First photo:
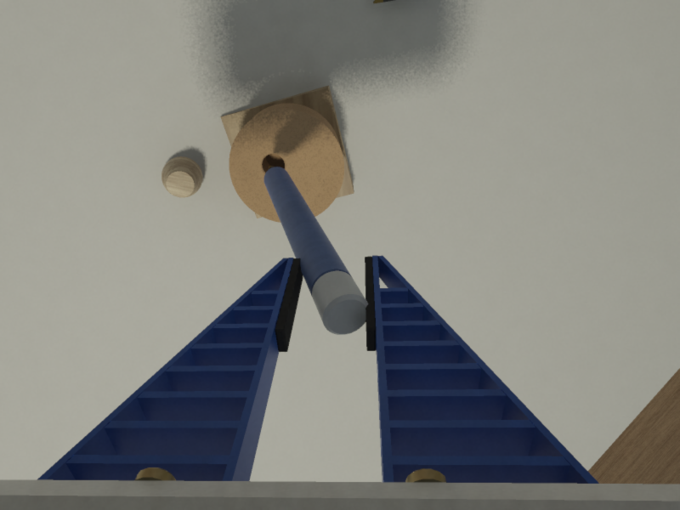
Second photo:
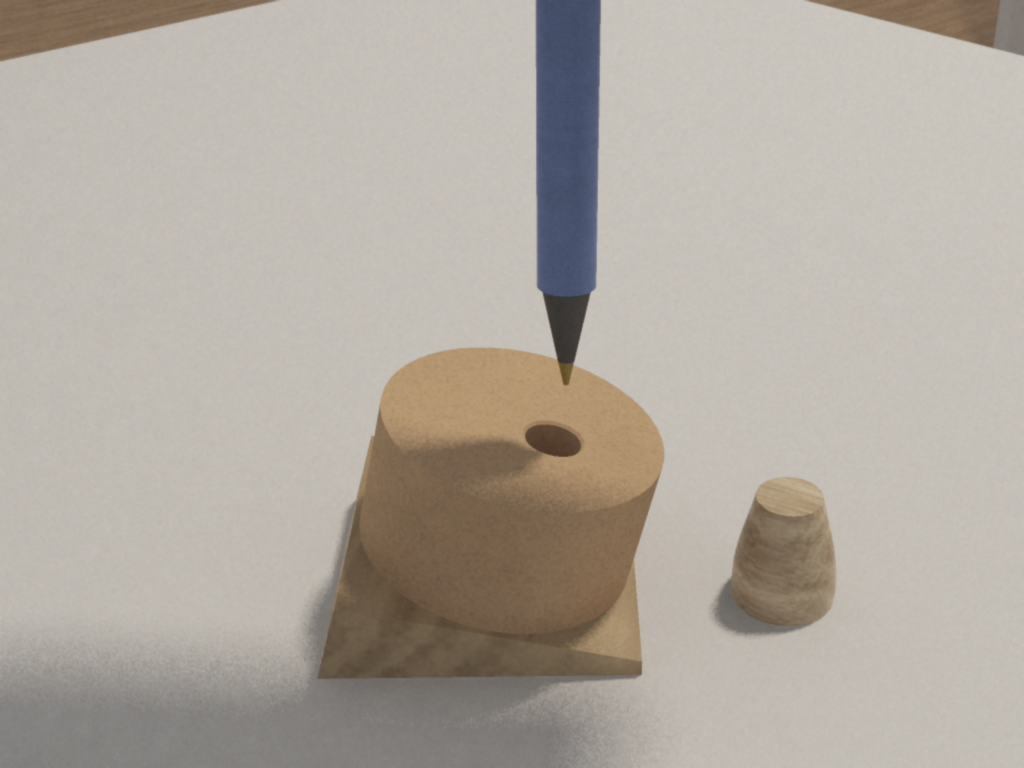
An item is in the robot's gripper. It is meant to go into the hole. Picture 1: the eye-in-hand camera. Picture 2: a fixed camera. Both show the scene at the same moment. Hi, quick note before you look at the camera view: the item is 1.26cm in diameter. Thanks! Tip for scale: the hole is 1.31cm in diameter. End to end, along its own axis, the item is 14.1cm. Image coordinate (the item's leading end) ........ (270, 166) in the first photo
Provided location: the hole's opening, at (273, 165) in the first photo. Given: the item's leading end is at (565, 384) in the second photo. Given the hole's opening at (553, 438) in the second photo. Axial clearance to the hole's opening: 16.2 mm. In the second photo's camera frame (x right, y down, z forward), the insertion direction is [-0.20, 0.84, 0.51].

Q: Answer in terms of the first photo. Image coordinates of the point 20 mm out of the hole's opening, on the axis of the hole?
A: (269, 174)

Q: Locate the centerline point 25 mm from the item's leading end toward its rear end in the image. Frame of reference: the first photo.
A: (277, 180)

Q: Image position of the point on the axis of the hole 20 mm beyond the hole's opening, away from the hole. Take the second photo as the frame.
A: (573, 363)

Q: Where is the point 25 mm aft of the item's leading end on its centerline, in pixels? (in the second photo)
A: (566, 276)

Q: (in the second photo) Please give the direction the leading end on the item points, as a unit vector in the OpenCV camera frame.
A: [0.01, 0.91, 0.42]

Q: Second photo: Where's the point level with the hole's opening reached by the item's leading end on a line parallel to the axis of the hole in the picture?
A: (550, 444)

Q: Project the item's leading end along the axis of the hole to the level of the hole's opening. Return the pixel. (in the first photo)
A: (273, 160)

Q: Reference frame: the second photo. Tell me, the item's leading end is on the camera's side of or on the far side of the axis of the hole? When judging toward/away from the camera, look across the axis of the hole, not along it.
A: camera's side

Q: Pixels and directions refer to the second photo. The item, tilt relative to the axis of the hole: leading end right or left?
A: right

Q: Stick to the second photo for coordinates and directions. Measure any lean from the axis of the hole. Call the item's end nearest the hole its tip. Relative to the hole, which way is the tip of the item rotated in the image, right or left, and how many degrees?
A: Right, 12.8 degrees

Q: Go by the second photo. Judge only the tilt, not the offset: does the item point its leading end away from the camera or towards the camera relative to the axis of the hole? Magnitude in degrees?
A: 4.6 deg towards

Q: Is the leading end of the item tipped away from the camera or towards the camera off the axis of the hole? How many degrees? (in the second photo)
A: 4.6 deg towards

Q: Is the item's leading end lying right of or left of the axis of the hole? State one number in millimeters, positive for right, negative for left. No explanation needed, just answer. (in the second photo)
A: -0.4

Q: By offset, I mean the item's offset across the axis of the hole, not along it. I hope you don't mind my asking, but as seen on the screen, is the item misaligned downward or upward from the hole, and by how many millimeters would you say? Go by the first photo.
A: Upward, 3.0 mm
